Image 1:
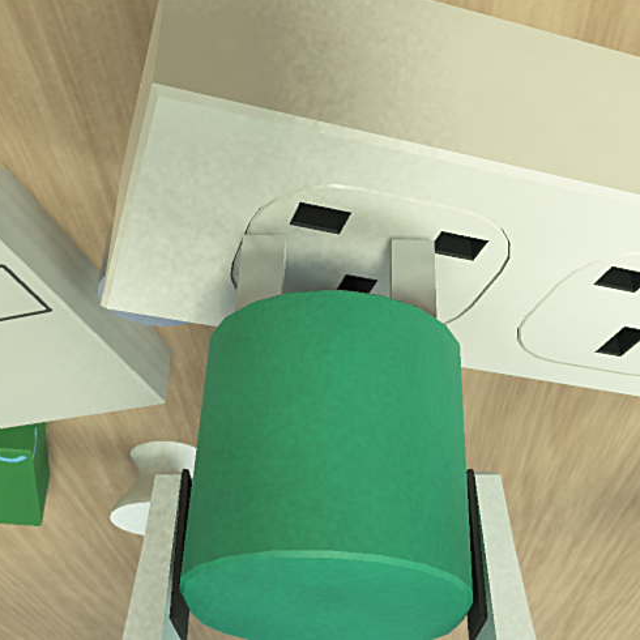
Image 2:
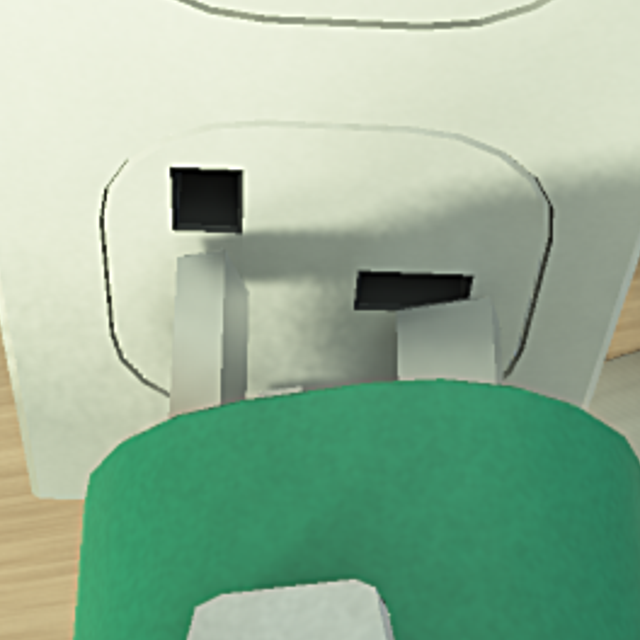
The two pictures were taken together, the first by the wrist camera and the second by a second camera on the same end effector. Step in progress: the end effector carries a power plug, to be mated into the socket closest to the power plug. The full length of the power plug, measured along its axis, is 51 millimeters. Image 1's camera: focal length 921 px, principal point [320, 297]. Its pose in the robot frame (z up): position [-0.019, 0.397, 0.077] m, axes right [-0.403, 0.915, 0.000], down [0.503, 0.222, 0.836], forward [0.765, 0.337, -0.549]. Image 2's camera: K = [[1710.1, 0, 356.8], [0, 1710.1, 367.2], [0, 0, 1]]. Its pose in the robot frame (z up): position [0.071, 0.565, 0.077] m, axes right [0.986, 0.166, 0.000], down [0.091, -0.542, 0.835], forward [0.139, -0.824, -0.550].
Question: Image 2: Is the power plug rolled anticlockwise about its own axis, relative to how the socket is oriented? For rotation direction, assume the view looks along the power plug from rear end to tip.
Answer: Yes
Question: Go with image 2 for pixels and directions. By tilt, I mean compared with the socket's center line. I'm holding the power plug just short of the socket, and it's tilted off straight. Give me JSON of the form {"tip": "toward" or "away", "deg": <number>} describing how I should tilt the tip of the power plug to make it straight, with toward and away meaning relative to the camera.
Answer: {"tip": "away", "deg": 2}
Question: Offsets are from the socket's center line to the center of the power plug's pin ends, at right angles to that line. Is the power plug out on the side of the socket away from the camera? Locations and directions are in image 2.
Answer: Yes
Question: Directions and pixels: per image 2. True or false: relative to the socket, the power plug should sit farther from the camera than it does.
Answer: False
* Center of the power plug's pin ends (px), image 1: [337, 278]
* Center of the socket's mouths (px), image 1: [368, 267]
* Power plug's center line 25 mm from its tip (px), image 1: [332, 422]
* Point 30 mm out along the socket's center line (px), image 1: [374, 443]
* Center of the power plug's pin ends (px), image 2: [361, 324]
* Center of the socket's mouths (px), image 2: [322, 289]
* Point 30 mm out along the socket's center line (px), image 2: [318, 620]
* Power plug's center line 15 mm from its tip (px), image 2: [363, 481]
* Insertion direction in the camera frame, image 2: [0.00, -0.84, 0.55]
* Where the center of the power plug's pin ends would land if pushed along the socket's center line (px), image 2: [361, 317]
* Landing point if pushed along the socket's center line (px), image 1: [337, 275]
